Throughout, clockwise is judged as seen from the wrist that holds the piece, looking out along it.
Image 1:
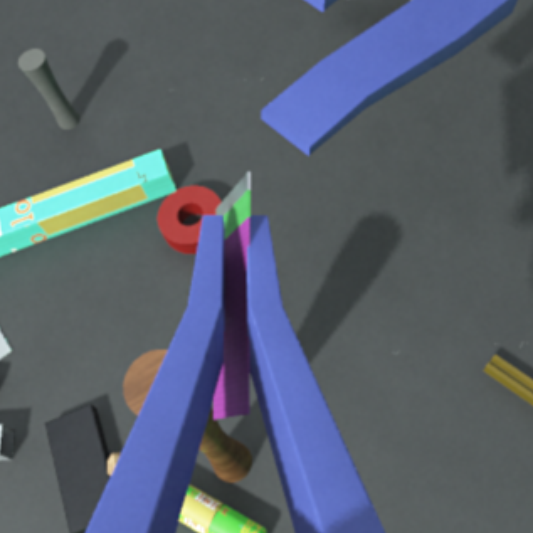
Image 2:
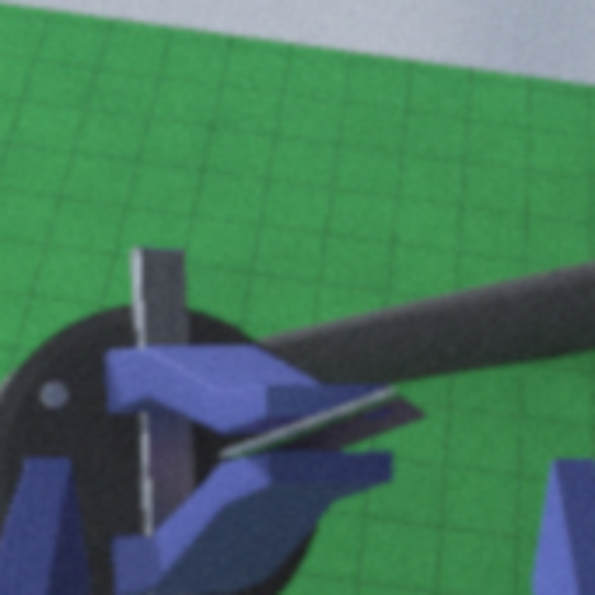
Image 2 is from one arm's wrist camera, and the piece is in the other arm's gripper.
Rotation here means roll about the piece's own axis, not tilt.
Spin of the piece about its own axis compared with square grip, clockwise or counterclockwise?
clockwise
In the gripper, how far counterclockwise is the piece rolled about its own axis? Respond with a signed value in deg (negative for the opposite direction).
-18
